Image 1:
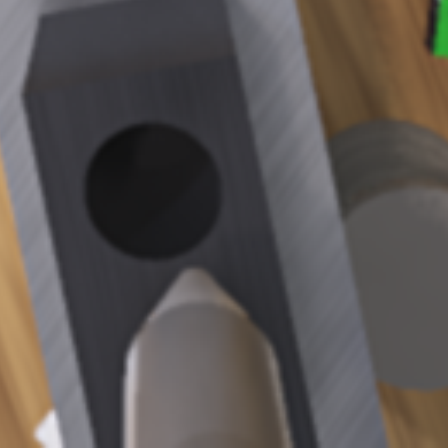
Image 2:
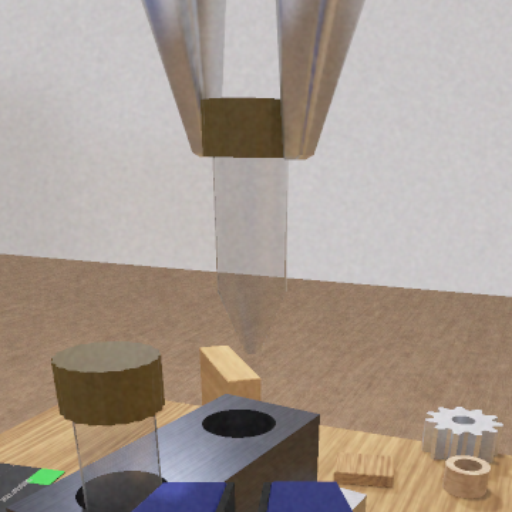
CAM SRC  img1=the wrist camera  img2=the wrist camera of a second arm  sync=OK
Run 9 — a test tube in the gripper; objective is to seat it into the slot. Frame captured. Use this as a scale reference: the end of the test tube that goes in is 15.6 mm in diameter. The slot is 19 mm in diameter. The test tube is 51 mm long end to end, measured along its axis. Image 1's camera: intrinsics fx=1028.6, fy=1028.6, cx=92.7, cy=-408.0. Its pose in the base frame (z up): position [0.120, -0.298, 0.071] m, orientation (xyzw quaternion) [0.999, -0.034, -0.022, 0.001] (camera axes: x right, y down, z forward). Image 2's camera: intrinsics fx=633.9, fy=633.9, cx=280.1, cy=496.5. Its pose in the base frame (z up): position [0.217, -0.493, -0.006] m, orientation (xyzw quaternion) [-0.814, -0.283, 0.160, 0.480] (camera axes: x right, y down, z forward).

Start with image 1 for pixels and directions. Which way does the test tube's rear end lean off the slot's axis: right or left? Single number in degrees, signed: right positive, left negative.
0
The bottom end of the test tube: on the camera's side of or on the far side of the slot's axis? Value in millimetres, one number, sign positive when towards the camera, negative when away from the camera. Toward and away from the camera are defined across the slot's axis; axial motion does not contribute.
0.3
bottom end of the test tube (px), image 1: (194, 284)
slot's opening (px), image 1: (153, 191)
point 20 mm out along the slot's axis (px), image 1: (155, 292)
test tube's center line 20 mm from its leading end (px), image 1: (205, 422)
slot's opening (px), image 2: (239, 422)
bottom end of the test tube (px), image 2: (252, 351)
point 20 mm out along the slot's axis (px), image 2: (237, 345)
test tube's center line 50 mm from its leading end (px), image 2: (249, 104)
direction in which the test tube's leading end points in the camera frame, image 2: [-0.01, 0.87, 0.49]
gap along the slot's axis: 19.3 mm
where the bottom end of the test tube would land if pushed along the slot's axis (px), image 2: (253, 427)
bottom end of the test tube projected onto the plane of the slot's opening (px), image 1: (186, 188)
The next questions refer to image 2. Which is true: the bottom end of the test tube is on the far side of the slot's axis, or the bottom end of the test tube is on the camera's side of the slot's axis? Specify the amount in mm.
camera's side, 2.9 mm
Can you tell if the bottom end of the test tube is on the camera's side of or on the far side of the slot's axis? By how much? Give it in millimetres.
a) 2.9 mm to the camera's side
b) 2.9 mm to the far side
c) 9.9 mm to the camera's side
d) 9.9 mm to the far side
a
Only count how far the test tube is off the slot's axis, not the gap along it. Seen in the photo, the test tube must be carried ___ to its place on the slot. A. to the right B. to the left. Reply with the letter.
B
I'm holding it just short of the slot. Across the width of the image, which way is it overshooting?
To the right.
